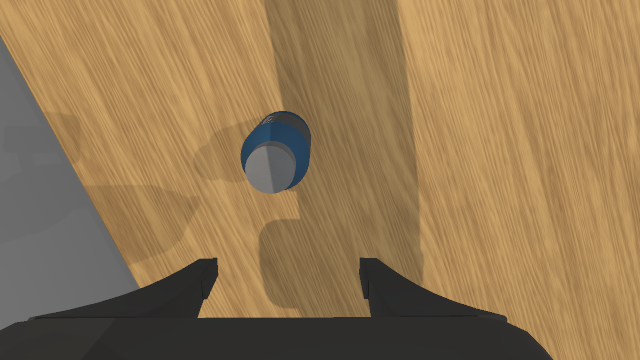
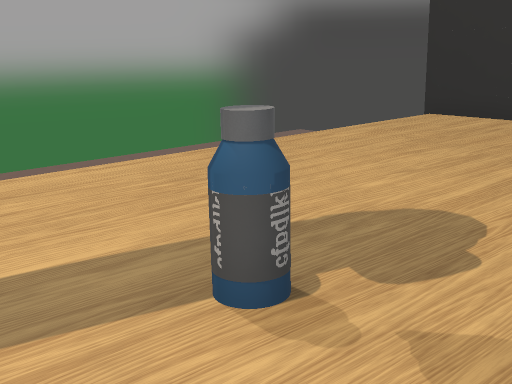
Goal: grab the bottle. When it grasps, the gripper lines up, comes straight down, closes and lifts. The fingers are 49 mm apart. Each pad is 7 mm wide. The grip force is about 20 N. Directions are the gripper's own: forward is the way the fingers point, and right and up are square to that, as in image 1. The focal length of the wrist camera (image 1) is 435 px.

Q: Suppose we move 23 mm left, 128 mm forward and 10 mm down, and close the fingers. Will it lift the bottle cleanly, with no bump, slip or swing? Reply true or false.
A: false

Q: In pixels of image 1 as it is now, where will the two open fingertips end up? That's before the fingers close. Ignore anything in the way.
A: (227, 188) and (304, 188)

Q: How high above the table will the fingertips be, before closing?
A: 75 mm
